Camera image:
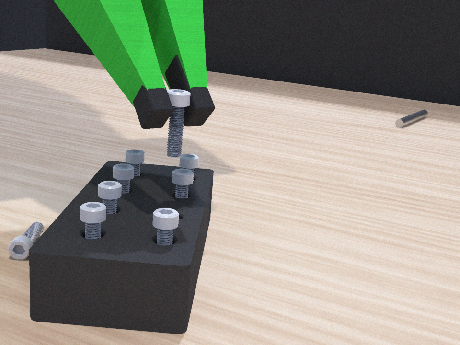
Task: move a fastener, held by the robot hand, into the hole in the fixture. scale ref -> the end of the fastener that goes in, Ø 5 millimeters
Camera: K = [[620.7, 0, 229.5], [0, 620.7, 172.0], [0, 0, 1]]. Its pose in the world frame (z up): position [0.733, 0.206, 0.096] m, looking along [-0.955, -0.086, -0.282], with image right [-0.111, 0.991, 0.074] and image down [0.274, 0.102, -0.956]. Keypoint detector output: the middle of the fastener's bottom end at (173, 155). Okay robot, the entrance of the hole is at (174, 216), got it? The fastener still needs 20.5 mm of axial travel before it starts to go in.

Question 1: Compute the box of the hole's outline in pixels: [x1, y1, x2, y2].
[165, 212, 182, 219]
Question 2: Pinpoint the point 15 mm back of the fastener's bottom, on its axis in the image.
(177, 111)
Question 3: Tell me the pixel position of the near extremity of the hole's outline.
(173, 219)
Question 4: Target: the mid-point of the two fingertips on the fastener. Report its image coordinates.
(179, 118)
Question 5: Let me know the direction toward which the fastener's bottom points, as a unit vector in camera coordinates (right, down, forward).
[-0.10, 0.94, 0.32]
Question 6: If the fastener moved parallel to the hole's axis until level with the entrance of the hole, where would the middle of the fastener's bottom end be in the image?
(170, 213)
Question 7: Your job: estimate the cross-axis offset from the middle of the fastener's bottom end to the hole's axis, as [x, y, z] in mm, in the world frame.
[1.9, 1.5, 0.0]
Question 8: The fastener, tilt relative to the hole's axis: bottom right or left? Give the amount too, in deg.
1 degree left
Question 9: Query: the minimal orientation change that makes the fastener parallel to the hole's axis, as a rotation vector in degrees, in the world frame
[2, -2, 0]
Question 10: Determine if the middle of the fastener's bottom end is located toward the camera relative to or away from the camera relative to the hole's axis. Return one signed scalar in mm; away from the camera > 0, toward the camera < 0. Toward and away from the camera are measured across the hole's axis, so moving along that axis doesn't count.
2.2
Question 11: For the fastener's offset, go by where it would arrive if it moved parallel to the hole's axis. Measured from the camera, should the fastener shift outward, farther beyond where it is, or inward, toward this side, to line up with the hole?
Inward
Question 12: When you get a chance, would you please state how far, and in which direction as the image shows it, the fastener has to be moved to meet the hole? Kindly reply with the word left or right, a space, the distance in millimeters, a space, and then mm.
right 1.1 mm
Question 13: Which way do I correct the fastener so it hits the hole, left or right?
right
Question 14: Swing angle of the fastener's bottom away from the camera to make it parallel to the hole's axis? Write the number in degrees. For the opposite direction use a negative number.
-2
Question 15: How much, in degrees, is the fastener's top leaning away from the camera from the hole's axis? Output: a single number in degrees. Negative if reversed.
-2
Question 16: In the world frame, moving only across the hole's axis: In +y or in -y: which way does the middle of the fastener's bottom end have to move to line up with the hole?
+y
